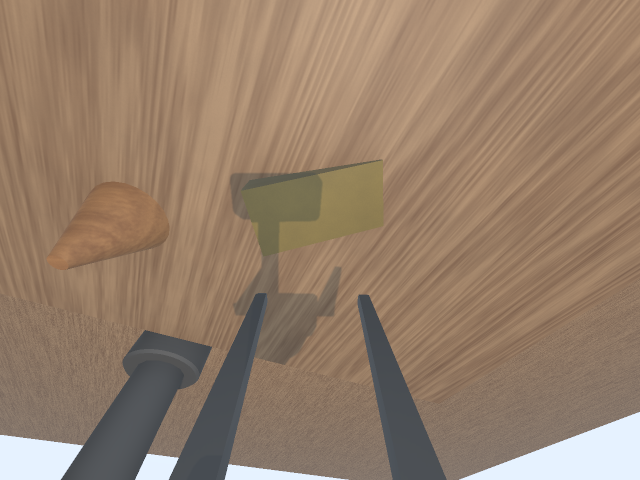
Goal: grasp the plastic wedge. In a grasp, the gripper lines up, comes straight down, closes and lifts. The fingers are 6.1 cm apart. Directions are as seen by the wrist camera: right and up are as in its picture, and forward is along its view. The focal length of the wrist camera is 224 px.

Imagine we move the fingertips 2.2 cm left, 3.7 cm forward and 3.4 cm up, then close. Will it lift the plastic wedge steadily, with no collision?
No

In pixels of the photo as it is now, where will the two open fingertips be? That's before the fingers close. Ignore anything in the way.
(251, 244) and (324, 246)

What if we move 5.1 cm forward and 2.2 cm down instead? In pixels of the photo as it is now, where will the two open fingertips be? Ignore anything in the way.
(280, 306) and (348, 307)

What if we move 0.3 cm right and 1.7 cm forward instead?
(276, 290) and (358, 291)

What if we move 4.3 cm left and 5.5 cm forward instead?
(234, 281) and (301, 282)

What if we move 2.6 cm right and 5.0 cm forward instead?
(310, 282) and (377, 283)
